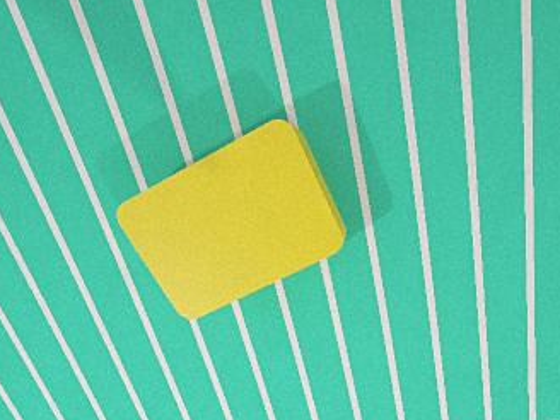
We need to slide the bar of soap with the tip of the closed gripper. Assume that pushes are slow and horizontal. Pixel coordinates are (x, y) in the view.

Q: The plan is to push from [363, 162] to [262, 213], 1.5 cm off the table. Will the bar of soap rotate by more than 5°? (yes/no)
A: no
